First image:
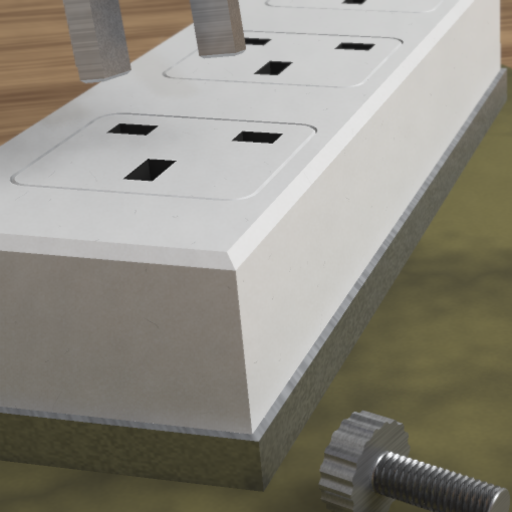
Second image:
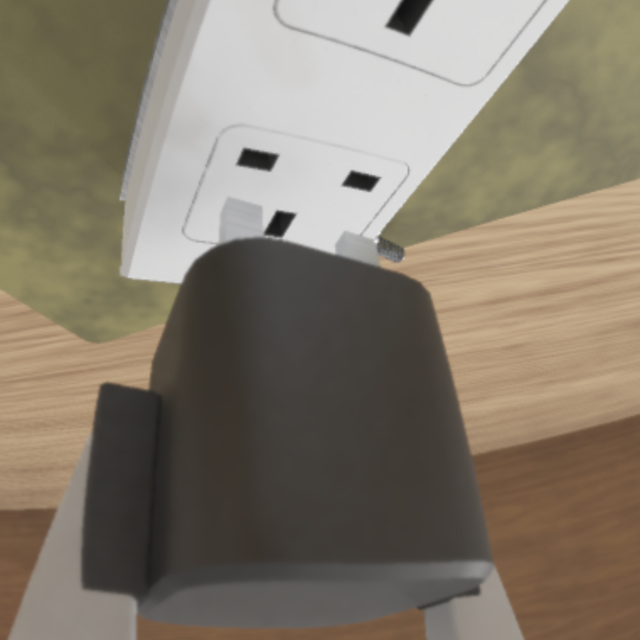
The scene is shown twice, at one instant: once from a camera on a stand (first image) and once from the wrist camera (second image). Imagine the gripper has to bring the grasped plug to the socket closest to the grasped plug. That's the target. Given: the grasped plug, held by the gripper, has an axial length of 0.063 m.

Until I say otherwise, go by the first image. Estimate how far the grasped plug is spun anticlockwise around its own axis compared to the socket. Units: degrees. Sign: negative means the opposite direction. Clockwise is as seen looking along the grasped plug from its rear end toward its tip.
-2

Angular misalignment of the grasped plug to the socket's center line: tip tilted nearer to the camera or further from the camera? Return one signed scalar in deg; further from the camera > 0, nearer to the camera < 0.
-10

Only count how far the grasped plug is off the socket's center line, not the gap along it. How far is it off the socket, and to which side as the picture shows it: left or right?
4.3 mm to the left

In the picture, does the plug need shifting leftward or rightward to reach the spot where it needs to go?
It needs shifting rightward.

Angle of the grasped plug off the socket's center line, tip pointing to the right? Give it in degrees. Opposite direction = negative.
3
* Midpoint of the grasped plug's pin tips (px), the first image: (131, 70)
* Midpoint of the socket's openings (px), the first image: (170, 152)
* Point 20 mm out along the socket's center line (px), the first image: (155, 29)
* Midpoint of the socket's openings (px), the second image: (292, 202)
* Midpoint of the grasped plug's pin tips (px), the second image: (279, 259)
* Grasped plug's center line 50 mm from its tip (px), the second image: (293, 522)
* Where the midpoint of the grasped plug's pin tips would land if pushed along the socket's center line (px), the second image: (271, 204)
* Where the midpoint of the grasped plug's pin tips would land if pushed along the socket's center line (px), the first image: (142, 155)
